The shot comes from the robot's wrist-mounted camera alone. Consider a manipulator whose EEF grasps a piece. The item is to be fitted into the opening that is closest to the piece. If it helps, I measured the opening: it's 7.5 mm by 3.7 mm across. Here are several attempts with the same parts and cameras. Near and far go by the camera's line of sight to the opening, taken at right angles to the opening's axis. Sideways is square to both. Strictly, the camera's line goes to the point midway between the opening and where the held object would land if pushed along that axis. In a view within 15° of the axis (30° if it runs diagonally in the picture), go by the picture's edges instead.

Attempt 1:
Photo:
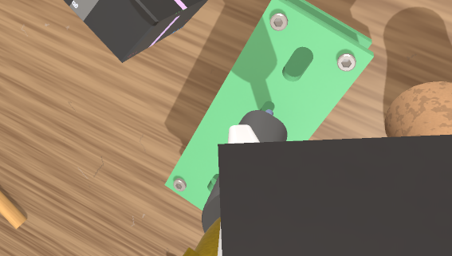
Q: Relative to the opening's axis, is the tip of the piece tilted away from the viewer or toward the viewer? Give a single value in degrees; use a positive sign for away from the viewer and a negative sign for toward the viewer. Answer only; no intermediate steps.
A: 6
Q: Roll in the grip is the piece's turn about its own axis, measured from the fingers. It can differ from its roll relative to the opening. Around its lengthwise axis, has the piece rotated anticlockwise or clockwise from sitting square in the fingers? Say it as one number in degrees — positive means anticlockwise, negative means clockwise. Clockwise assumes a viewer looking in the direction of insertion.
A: -30
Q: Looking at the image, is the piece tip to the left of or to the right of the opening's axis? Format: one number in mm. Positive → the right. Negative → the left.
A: 1.0
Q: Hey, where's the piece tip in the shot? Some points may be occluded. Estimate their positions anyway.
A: (266, 117)

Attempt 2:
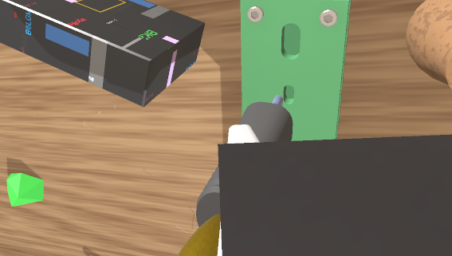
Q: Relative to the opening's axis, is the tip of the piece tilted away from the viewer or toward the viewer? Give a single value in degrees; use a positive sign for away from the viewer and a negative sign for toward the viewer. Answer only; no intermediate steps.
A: 0
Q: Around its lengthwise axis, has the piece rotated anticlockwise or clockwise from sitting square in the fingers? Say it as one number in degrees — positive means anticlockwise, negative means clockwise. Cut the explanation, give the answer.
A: 0
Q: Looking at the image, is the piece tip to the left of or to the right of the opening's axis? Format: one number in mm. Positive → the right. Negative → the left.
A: -1.7
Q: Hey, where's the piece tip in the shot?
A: (278, 103)

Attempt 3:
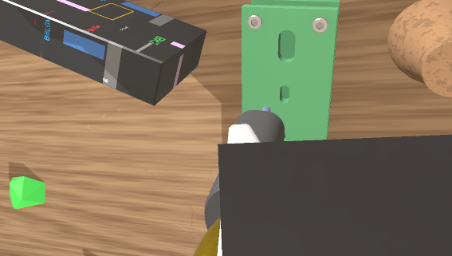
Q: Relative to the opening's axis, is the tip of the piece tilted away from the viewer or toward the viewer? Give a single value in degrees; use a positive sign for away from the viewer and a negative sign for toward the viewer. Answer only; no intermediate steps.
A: 5
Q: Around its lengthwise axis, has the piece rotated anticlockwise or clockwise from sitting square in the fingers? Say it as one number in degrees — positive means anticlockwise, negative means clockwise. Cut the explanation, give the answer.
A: 0
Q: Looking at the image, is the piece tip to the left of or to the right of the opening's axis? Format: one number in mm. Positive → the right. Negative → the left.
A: -2.9
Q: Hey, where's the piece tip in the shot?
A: (266, 115)

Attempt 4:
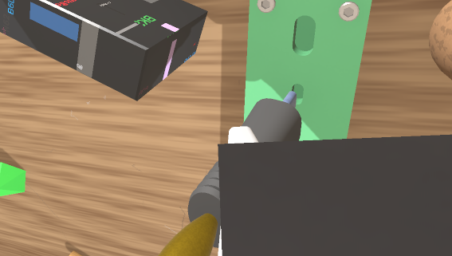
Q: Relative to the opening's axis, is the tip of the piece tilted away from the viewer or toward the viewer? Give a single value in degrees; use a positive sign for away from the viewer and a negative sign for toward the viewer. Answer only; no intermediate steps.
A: -5
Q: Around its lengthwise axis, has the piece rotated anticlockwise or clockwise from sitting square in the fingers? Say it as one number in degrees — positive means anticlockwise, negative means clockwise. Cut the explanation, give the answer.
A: -3
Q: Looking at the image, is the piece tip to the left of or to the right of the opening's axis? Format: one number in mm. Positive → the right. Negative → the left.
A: -0.8
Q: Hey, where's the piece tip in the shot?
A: (292, 99)

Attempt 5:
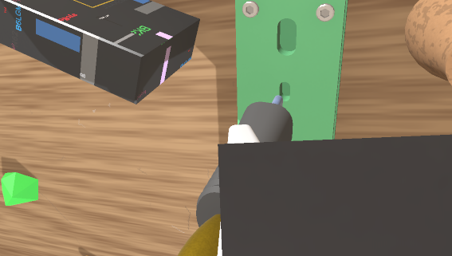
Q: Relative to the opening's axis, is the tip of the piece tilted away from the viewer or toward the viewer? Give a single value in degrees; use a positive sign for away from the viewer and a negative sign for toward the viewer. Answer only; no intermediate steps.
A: 0
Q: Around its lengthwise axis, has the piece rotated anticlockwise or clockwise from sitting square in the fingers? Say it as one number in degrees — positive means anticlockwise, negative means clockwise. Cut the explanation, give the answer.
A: 0
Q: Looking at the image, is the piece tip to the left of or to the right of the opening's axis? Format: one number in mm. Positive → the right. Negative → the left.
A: 0.0
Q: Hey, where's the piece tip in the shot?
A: (278, 103)

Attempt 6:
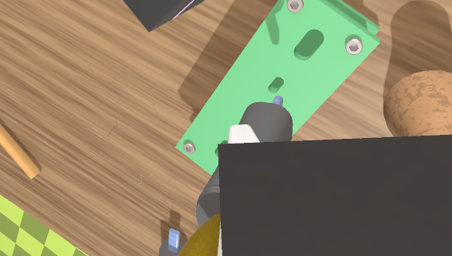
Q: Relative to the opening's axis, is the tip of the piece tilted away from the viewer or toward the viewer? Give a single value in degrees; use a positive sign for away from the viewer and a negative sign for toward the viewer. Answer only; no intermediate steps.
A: 0
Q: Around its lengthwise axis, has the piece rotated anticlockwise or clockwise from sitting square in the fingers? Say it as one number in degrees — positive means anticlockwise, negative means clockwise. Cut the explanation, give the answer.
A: 0
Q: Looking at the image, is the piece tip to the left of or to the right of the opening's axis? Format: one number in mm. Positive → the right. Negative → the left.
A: 3.8
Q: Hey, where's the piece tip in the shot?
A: (278, 103)

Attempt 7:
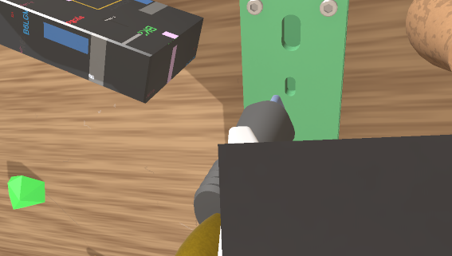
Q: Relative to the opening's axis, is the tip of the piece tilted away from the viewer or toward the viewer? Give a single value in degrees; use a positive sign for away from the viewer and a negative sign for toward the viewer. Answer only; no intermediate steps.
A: 0
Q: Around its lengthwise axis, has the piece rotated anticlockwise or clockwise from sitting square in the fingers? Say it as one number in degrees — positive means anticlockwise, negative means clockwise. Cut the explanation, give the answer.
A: 24
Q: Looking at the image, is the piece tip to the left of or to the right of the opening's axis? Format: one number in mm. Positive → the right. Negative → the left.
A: -1.4
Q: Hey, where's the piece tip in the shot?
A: (278, 103)
